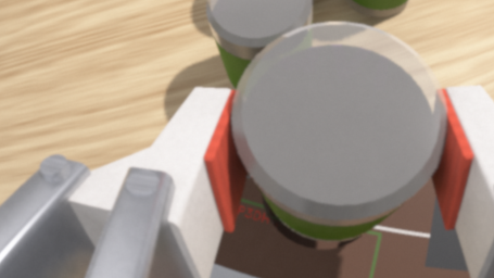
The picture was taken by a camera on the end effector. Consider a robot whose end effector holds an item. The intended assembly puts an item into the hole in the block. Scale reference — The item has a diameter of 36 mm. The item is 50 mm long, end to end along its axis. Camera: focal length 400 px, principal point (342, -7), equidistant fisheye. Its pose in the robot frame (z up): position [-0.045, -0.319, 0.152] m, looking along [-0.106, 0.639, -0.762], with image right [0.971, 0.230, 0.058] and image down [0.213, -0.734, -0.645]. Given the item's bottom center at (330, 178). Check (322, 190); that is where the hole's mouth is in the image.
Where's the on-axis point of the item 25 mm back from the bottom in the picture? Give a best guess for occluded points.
(335, 151)

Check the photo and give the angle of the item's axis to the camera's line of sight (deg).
13

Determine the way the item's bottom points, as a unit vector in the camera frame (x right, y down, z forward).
[-0.06, 0.64, 0.77]

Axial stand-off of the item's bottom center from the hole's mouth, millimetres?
Can't tell exactly from nearly end-on: about 14 to 28 mm. A side view would help.

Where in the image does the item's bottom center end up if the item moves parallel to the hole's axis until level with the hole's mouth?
(329, 190)

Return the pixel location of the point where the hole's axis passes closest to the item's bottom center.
(323, 177)

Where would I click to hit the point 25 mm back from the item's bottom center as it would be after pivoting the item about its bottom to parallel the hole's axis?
(334, 151)

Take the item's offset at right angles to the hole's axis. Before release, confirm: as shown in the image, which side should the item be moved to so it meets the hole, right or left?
Left

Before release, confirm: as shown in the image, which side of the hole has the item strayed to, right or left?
Right

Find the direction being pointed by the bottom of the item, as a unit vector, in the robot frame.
[0.00, 0.01, -1.00]

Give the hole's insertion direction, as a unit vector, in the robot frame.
[0.00, 0.00, -1.00]

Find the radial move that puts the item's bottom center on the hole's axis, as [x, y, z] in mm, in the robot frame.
[-2.0, -0.4, 0.0]

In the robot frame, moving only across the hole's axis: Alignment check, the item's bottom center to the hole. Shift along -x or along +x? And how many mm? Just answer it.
2.0 mm -x

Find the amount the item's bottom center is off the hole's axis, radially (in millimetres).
2.0
